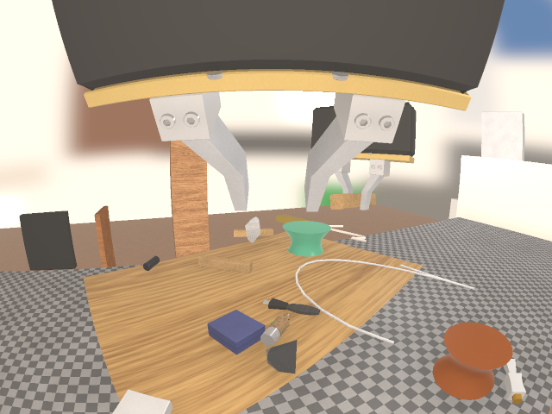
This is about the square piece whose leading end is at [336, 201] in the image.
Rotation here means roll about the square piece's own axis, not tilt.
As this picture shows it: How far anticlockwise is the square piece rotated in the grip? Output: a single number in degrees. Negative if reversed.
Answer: +10
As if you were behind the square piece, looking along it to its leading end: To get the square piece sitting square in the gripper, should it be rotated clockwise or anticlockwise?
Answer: anticlockwise
